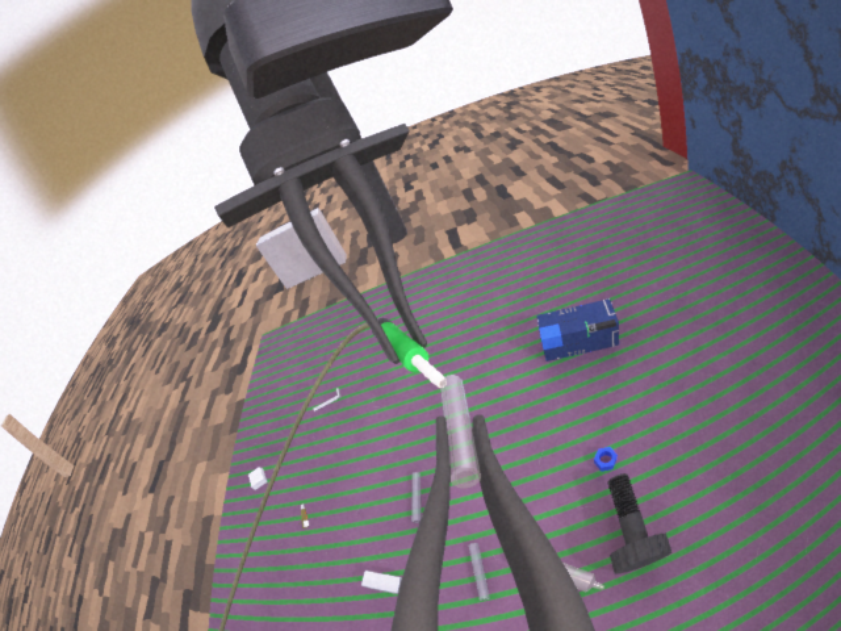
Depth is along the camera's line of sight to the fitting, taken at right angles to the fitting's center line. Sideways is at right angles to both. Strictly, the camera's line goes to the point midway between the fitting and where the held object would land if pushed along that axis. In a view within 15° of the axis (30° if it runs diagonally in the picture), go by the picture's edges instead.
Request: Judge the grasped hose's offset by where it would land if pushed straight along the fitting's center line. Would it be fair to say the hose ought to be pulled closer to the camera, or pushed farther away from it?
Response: pulled

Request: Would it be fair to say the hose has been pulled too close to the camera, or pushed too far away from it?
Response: pushed

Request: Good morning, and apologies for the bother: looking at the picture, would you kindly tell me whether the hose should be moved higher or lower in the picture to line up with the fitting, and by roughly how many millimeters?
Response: Lower, by 2 mm

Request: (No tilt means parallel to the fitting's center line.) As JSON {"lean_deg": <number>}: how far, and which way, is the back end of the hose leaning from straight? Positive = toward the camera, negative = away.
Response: {"lean_deg": 13}

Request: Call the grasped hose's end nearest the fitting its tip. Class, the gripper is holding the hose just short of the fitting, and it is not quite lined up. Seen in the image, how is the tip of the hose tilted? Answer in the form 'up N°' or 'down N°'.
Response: up 20°

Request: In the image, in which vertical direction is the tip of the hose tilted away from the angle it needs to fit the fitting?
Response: Up
